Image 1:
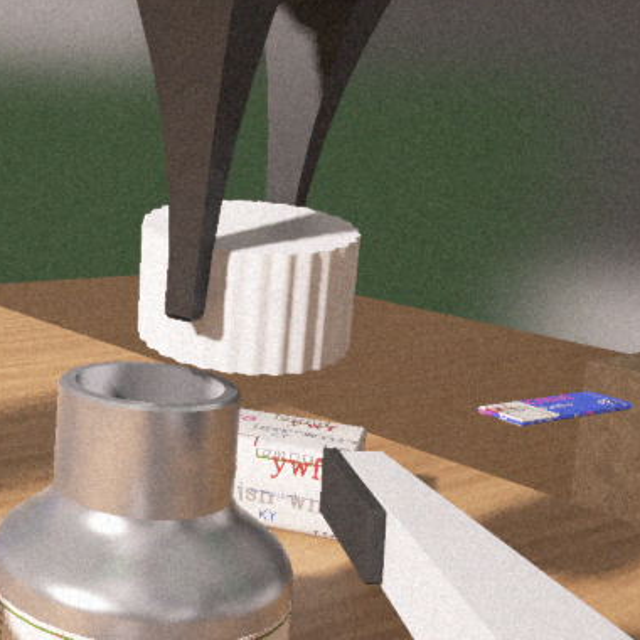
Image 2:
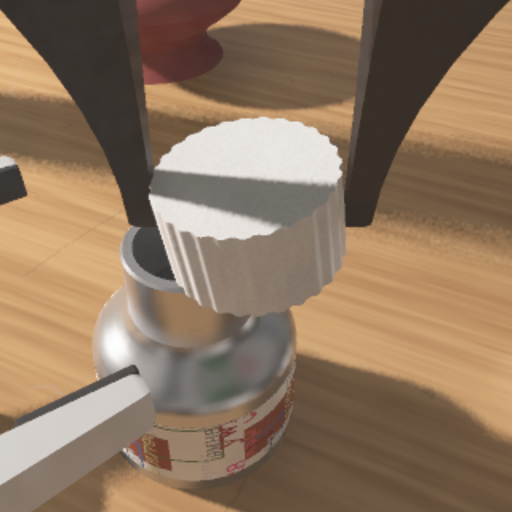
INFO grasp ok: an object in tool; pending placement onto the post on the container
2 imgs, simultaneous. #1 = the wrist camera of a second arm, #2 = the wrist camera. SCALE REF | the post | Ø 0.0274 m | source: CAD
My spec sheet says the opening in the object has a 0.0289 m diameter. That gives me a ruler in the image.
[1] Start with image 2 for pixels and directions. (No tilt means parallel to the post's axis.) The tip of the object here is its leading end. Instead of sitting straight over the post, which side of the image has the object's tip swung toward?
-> Right
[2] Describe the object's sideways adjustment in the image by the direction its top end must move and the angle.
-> Right, 8°
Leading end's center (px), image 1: [241, 335]
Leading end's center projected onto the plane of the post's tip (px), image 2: [257, 273]
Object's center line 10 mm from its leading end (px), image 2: [250, 207]
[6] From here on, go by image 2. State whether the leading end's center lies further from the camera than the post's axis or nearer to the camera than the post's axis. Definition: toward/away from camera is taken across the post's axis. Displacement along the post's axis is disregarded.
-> Nearer
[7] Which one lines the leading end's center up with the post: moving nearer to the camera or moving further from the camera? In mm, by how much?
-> 9.8 mm further
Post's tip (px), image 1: [149, 382]
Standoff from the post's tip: 6.4 mm
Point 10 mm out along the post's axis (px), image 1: [153, 317]
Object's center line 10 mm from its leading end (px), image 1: [246, 274]
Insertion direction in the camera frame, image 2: [0.00, 0.77, 0.64]
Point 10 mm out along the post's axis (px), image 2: [184, 203]
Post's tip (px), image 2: [187, 242]
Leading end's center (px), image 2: [258, 248]
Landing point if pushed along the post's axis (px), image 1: [238, 374]
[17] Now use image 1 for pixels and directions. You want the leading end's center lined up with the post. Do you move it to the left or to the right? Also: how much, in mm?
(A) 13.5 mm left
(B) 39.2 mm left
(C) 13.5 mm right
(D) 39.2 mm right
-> A
